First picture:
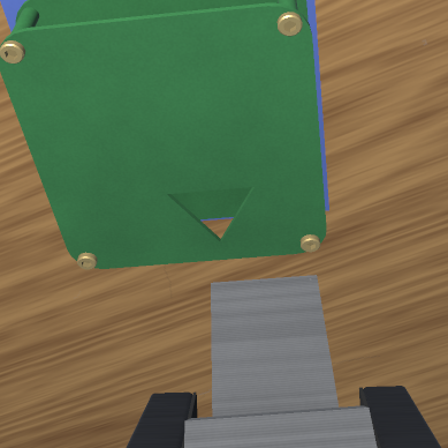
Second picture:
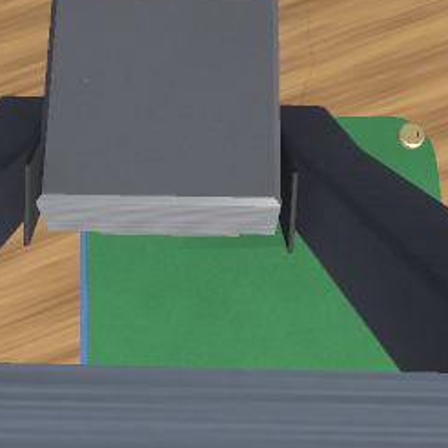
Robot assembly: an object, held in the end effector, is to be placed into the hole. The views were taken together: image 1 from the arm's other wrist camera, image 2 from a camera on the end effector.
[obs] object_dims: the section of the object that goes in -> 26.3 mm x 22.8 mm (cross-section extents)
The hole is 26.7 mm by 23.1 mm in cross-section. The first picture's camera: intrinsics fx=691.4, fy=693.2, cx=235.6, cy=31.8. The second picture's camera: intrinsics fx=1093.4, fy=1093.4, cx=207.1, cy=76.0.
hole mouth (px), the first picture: (214, 208)
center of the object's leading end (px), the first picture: (264, 298)
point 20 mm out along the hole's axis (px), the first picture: (211, 262)
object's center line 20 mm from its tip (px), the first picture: (271, 373)
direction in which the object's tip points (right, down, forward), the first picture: [-0.04, -0.54, 0.84]
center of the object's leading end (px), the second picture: (171, 197)
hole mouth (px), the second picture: (232, 215)
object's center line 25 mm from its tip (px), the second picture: (167, 155)
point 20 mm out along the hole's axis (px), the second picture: (239, 189)
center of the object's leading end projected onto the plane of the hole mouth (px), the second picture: (168, 247)
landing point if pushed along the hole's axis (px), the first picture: (260, 187)

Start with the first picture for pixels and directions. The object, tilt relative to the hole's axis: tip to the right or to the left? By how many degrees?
3 deg left

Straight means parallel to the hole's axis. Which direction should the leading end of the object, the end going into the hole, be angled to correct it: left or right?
right

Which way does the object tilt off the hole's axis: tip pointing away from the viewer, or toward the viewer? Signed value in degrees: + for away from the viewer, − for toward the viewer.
0

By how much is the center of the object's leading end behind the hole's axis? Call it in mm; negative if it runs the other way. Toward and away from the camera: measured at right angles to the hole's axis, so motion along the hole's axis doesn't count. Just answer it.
-8.9

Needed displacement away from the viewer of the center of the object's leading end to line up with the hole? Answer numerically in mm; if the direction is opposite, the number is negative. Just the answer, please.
+8.9

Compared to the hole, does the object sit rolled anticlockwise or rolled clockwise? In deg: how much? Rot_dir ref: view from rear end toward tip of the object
4 deg clockwise
